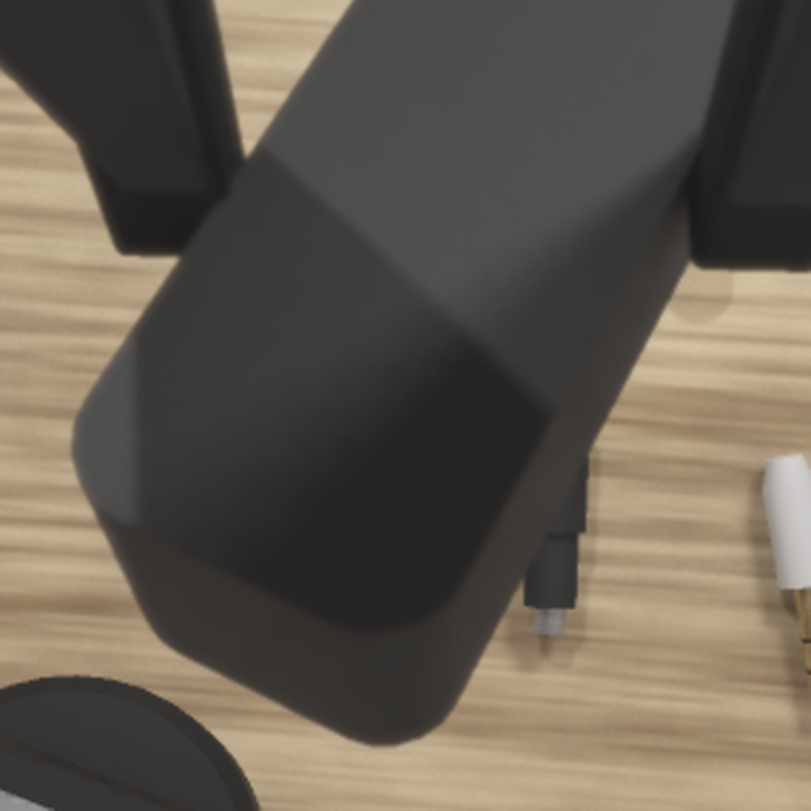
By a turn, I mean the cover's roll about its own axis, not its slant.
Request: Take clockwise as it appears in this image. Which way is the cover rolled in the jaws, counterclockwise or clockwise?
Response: Clockwise
